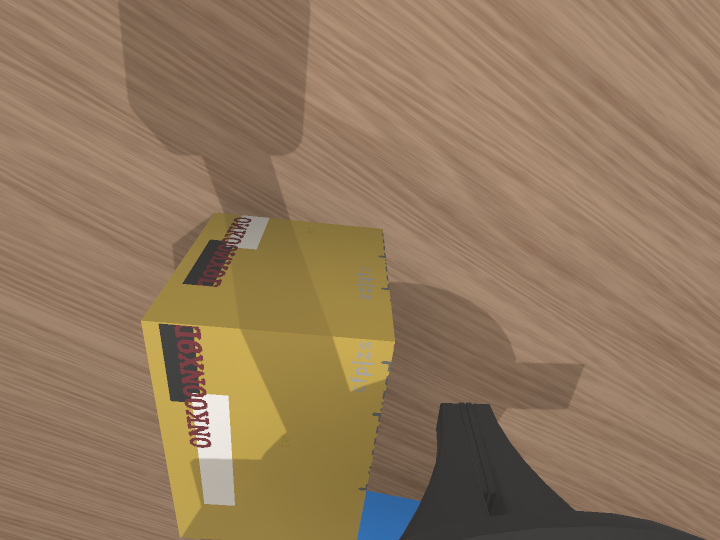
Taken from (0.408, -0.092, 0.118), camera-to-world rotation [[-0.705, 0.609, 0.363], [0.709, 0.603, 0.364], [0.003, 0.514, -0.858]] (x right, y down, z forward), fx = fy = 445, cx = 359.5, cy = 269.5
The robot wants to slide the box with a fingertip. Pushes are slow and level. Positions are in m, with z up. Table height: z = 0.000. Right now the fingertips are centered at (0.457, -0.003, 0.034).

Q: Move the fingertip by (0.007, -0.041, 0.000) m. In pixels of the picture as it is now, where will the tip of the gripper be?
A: (335, 347)

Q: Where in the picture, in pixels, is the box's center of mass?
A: (284, 378)

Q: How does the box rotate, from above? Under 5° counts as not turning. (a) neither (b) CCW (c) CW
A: b

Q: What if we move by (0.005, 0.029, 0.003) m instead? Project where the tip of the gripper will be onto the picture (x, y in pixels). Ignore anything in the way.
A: (512, 478)

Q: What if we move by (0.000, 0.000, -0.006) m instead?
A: (458, 398)

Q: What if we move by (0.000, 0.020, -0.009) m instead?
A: (498, 425)
